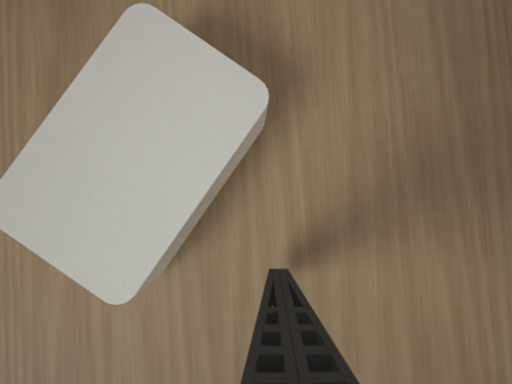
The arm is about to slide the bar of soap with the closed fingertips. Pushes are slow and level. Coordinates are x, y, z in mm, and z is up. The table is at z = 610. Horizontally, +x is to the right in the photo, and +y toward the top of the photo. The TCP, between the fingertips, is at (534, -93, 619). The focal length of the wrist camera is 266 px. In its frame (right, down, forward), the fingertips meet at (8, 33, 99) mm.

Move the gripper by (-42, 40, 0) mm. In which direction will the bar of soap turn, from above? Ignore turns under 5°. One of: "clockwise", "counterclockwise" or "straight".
straight
